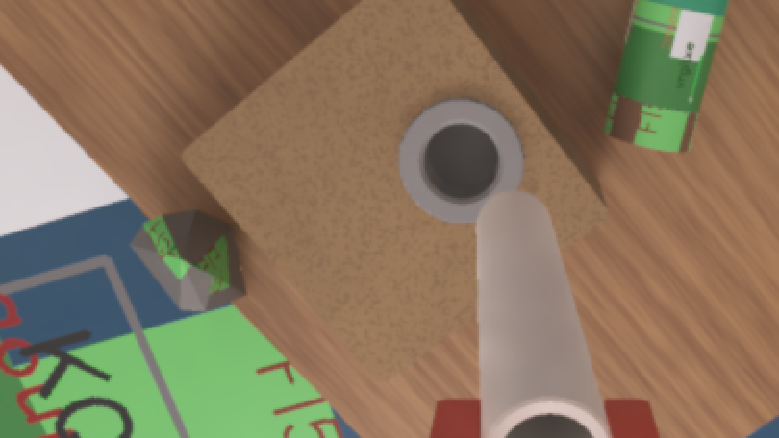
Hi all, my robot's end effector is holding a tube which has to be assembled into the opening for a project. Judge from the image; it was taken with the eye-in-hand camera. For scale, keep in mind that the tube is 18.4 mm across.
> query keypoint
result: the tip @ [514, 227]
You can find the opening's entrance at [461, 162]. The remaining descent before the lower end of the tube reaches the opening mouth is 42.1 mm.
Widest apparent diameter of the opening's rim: 76 px
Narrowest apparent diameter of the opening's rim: 74 px
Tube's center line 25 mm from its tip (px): [518, 254]
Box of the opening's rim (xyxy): [423, 124, 499, 199]
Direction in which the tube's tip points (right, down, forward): [-0.04, -0.36, 0.93]
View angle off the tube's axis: 14°
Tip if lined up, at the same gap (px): [453, 197]
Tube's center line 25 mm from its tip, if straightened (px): [514, 256]
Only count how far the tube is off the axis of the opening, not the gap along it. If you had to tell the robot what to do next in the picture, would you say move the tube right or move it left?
I'd say move it left.
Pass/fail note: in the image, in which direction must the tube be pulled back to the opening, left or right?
Left
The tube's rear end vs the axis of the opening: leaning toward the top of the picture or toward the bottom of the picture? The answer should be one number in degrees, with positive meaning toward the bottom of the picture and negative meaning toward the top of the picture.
-1
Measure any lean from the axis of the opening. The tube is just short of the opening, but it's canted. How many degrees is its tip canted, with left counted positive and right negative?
+2°
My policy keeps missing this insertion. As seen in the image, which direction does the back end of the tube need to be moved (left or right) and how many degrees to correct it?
Left, 2 degrees
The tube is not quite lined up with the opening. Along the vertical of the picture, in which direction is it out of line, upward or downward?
Downward
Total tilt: 2°
